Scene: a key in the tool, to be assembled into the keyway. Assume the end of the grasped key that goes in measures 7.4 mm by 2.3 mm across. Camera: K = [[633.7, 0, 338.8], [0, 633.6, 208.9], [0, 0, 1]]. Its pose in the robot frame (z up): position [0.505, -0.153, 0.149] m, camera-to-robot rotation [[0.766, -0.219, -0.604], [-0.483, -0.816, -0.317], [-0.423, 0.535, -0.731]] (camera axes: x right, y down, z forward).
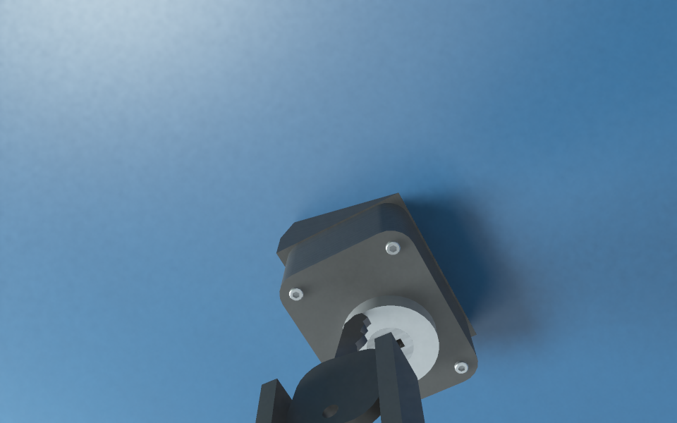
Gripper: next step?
Swing the key's rear end 9° right and 4° towards the camera, pivoting on its tip. Roll it 2° counterclockwise, as seen from its rear end. Move the key 8 mm right and 11 mm away from the camera. Then guide it straight in.
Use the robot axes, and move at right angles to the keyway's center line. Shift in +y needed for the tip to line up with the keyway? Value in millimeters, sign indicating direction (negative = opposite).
-13
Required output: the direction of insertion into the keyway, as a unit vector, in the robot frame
[-0.45, 0.00, -0.89]
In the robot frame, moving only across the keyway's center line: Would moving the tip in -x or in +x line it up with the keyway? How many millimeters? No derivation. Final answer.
+x, 2 mm
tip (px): (359, 317)
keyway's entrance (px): (390, 347)
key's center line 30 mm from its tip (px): (340, 391)
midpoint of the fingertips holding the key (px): (339, 378)
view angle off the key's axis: 37°
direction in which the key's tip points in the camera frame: [0.18, -0.44, 0.88]
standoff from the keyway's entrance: 0 mm
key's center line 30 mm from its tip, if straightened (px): (359, 386)
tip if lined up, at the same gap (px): (390, 348)
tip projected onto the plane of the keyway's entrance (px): (359, 316)
